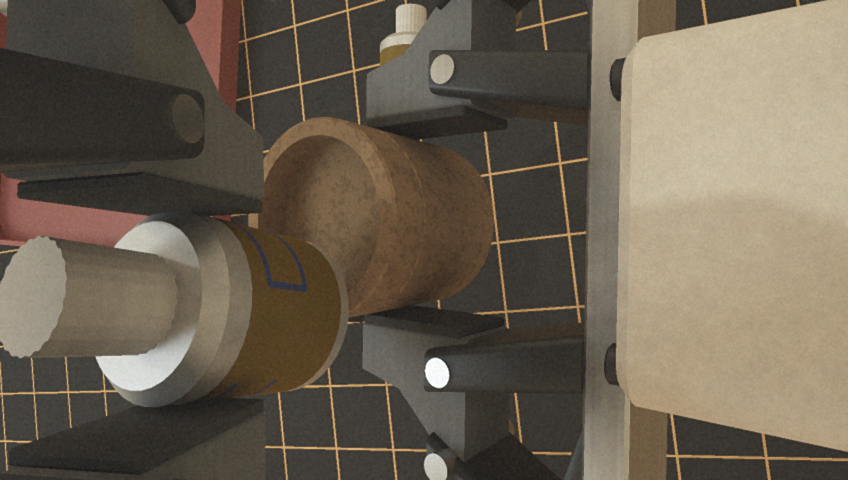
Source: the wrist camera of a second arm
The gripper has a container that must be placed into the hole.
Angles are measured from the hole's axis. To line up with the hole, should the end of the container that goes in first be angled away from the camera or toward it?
toward
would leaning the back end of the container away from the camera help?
yes
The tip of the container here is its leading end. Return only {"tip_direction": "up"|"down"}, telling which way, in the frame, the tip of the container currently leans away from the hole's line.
{"tip_direction": "down"}
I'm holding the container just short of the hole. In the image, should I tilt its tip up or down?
Up
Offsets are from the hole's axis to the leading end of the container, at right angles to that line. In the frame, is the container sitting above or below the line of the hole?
Below
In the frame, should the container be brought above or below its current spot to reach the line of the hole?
Above
